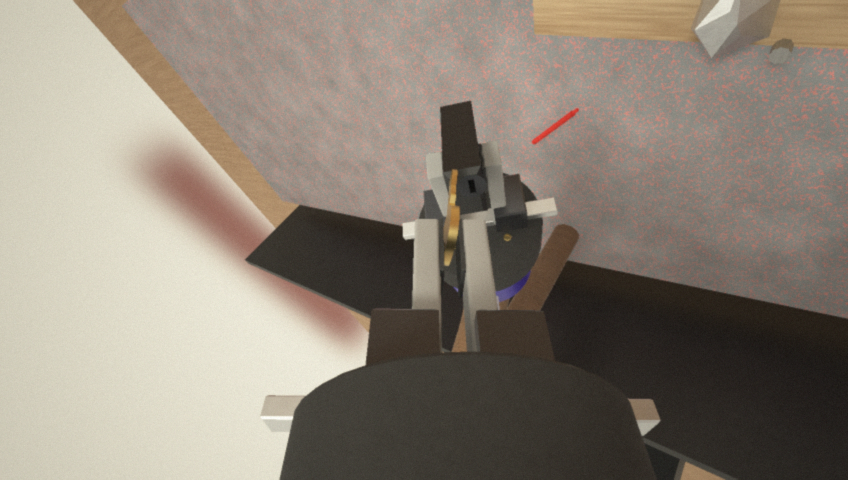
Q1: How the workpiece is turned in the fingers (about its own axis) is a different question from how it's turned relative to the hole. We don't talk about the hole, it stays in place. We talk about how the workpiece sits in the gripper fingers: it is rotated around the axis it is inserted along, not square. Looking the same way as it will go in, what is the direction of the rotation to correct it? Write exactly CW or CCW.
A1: CCW
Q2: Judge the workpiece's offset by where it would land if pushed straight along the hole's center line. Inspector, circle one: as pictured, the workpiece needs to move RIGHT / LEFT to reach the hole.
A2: Right
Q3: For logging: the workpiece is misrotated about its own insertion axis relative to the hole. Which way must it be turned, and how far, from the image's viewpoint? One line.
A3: counterclockwise 22 degrees
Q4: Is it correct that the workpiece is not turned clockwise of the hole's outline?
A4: No
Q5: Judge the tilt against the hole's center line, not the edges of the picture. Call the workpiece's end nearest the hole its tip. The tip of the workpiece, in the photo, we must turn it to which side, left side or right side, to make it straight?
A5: left
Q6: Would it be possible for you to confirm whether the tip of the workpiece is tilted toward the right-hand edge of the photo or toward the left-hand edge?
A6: It is tilted toward the right-hand edge.
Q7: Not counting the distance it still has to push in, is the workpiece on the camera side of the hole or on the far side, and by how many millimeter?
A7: On the camera side, 10 mm.
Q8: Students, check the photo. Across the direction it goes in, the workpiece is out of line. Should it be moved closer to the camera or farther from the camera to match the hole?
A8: Farther
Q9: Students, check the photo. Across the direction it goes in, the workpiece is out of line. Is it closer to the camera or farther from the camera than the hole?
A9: Closer
